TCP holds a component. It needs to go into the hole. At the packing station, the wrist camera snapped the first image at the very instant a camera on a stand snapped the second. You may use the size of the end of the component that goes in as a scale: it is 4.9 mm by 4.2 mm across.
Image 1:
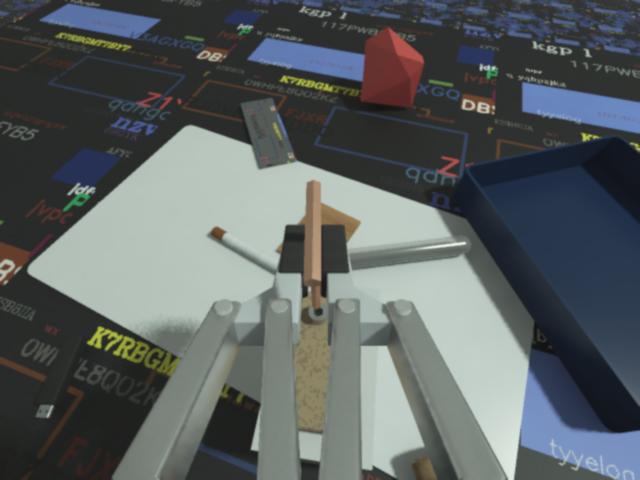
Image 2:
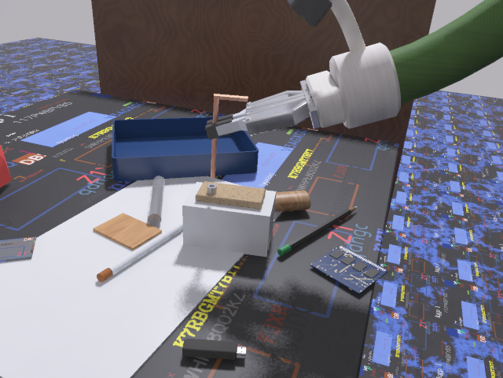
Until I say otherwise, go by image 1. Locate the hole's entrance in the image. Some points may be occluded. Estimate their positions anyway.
(318, 311)

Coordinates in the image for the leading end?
(316, 304)

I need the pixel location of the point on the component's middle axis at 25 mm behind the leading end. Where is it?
(315, 282)

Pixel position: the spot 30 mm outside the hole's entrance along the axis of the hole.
(318, 285)

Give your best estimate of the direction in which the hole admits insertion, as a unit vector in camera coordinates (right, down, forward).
[0.00, 0.57, 0.82]

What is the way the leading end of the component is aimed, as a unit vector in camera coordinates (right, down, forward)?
[0.00, 0.55, 0.84]

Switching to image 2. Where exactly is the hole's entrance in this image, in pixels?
(211, 185)

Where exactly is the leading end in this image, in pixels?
(212, 177)

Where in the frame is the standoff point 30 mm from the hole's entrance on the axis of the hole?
(212, 159)

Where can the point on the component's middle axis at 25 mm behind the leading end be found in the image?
(213, 154)

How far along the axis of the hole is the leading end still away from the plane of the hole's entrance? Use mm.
10 mm

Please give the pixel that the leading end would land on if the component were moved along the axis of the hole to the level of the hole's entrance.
(212, 186)

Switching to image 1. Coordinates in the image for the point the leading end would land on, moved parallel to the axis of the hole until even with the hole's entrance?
(316, 313)

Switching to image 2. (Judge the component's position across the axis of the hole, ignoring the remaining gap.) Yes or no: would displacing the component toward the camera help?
No

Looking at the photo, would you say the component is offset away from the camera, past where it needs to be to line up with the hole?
No

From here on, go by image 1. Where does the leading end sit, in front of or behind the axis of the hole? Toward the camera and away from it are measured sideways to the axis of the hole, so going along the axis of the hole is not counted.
in front

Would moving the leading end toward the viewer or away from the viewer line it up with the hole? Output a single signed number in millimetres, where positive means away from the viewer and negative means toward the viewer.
1

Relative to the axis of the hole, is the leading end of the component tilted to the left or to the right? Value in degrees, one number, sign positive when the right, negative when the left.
0

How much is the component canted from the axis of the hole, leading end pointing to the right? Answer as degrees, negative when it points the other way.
0
